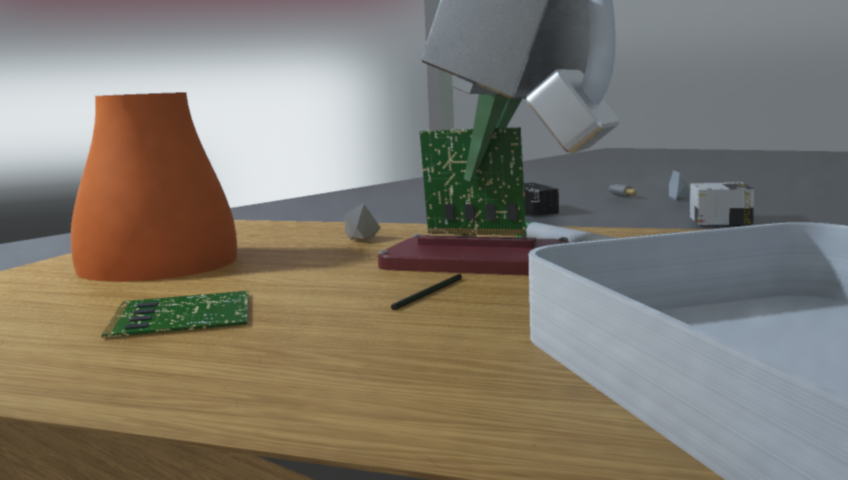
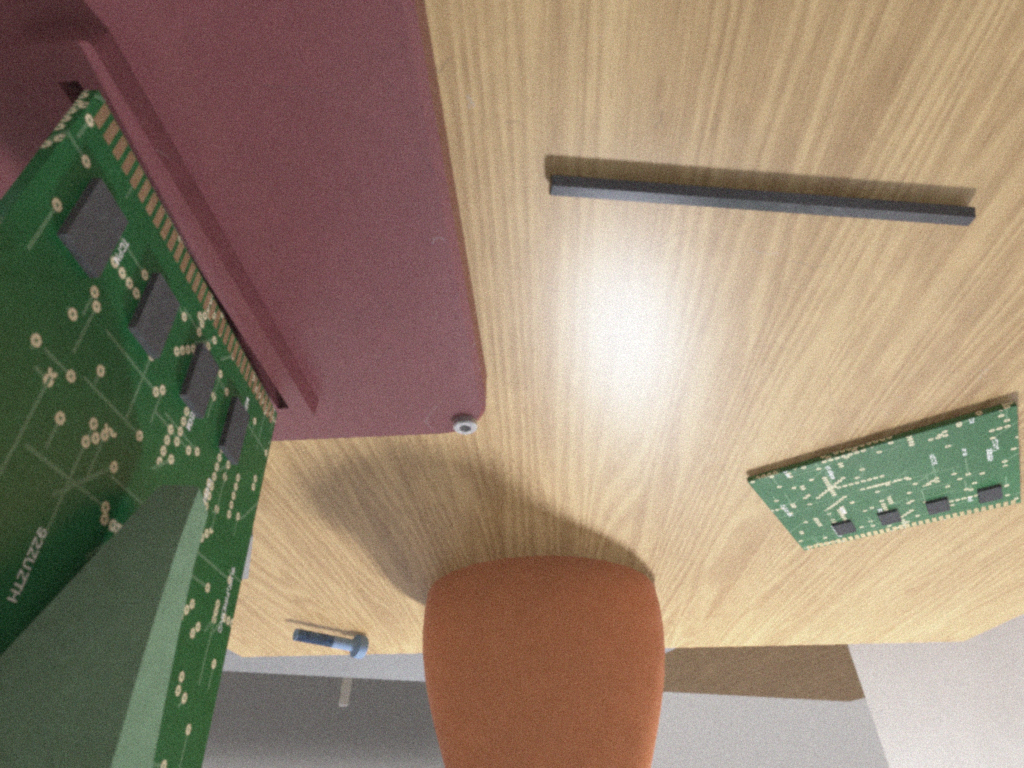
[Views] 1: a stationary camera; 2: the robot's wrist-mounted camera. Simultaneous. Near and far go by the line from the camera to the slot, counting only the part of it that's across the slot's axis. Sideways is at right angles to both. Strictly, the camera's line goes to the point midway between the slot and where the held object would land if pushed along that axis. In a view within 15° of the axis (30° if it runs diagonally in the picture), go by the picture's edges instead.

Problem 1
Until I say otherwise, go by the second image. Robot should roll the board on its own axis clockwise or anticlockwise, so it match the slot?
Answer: anticlockwise
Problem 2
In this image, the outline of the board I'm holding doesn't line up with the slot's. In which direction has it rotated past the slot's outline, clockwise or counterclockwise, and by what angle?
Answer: Clockwise, 5°.
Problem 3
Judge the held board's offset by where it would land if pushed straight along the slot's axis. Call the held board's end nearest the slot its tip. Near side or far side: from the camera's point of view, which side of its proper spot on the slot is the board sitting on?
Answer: Near side
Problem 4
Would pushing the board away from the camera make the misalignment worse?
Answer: No
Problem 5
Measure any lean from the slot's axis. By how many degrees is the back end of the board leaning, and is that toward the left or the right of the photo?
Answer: 3°, toward the right.
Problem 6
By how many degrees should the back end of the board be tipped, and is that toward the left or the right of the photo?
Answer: 3°, toward the left.
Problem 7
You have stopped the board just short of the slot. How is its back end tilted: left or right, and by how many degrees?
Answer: Right, 3°
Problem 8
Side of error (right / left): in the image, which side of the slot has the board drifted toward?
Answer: Right
